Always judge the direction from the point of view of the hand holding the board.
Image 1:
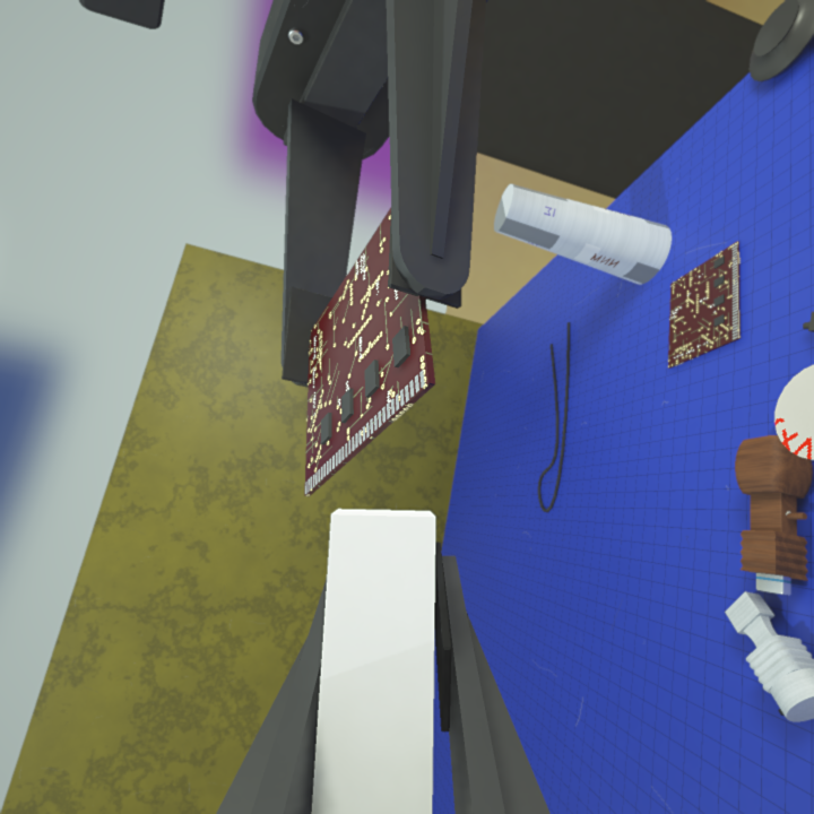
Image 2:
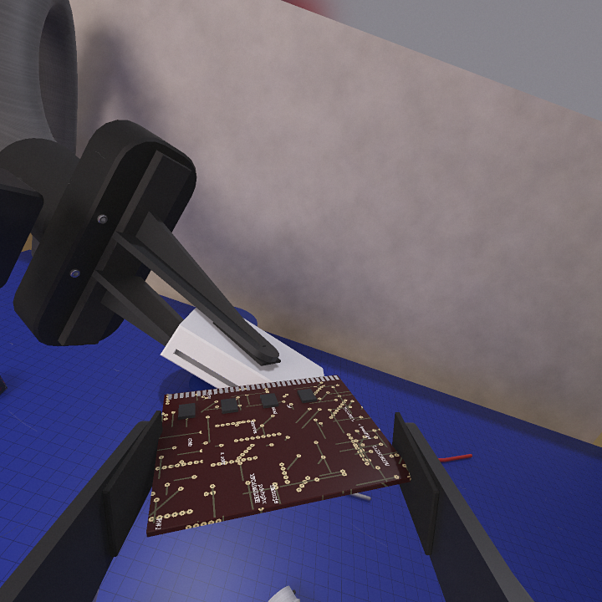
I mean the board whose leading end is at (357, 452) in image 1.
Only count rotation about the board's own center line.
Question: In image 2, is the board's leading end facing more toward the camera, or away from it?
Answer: away
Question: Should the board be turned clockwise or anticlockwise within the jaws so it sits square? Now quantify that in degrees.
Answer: 0.3° anticlockwise
